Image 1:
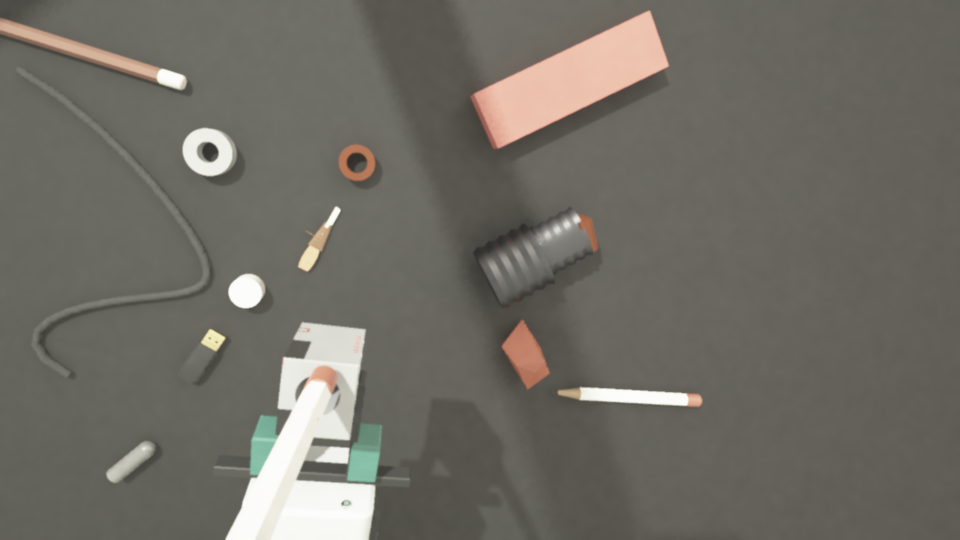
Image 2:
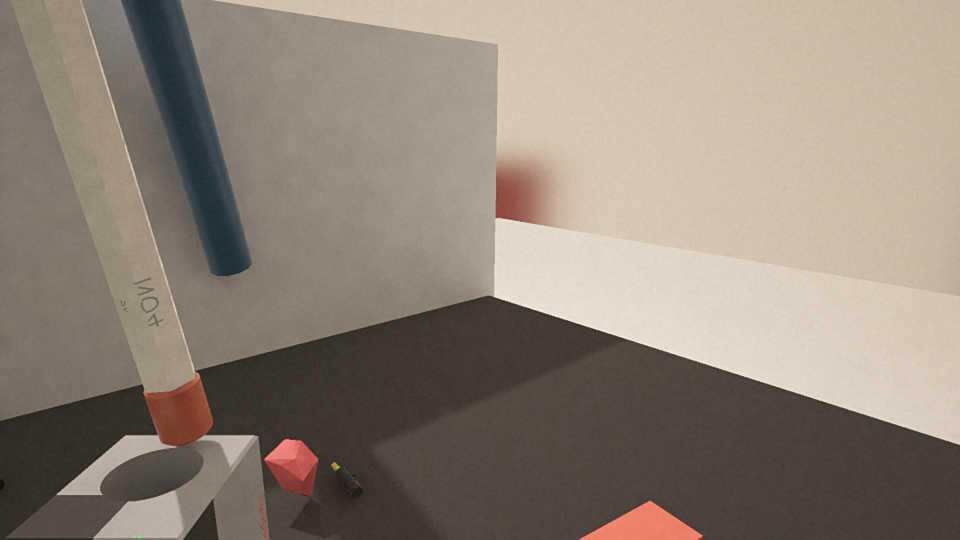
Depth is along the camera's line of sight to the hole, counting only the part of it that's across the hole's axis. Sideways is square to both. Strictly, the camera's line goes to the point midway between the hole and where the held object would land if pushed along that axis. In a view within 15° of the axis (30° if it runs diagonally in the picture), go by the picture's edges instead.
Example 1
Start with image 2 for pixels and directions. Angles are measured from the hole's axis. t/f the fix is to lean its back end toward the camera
false
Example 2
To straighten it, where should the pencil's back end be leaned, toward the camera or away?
It should be leaned away from the camera.
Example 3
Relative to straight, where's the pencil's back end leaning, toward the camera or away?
It's leaning toward the camera.
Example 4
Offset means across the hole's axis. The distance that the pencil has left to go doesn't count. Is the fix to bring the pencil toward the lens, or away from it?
Toward the lens, 7 mm.
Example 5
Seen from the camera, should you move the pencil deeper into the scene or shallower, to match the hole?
Shallower
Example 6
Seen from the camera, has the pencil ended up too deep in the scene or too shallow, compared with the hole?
Too deep
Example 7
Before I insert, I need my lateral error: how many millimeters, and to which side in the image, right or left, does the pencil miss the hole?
7 mm, right
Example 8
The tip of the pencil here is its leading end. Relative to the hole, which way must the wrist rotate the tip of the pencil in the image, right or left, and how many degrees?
Left, 8 degrees
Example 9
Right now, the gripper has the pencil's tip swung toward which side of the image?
Right
